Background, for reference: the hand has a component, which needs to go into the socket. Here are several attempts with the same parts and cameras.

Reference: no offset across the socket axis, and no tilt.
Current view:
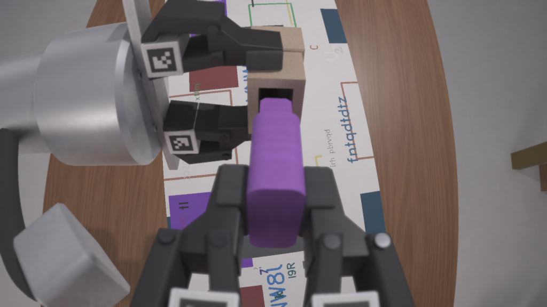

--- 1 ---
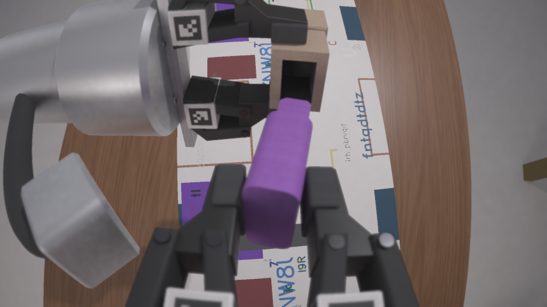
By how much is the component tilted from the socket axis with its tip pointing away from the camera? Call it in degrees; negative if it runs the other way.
-1

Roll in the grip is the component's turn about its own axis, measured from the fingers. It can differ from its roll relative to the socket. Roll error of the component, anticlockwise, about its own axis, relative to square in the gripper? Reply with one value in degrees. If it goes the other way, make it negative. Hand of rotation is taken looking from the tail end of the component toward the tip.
0

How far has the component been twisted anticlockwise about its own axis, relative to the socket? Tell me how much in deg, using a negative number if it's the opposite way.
0
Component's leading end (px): (295, 112)
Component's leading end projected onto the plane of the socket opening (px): (295, 98)
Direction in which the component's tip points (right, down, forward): [0.21, -0.73, 0.65]

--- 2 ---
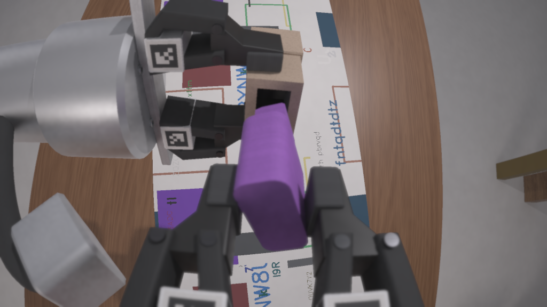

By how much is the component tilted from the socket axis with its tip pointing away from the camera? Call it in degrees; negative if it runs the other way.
5

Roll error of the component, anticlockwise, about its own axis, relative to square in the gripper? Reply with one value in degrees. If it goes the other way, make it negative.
17

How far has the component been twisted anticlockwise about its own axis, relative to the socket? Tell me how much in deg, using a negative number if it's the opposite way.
20
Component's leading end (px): (275, 118)
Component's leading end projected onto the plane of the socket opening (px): (275, 111)
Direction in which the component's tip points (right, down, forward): [0.02, -0.68, 0.74]

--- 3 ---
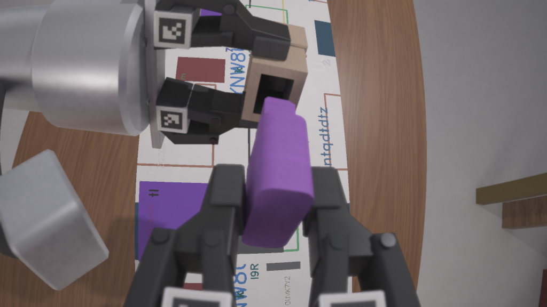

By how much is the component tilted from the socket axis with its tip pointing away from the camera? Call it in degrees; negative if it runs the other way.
-2

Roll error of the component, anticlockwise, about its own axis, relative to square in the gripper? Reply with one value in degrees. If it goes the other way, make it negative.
-11

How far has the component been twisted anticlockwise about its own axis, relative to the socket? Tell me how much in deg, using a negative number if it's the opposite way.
-1
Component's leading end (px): (274, 111)
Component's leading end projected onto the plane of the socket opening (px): (274, 101)
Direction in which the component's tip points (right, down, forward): [0.01, -0.74, 0.67]

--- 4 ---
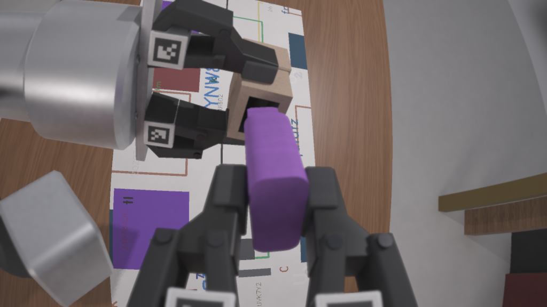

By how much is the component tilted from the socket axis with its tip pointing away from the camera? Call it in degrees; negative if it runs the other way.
4

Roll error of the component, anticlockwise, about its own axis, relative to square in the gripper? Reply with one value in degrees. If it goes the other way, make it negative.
0

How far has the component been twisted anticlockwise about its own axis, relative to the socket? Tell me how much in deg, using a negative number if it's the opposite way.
16
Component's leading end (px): (261, 121)
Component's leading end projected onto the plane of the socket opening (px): (260, 109)
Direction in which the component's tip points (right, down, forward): [-0.12, -0.64, 0.76]

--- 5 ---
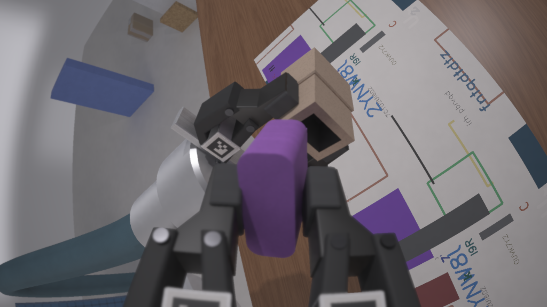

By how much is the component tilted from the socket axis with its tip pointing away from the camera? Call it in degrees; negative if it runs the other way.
23

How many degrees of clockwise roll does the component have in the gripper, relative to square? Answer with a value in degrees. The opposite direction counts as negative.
-5

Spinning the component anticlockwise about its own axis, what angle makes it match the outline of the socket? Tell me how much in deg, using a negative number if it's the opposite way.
38
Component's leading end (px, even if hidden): (295, 144)
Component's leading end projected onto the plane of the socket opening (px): (296, 129)
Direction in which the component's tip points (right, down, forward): [0.22, -0.39, 0.89]
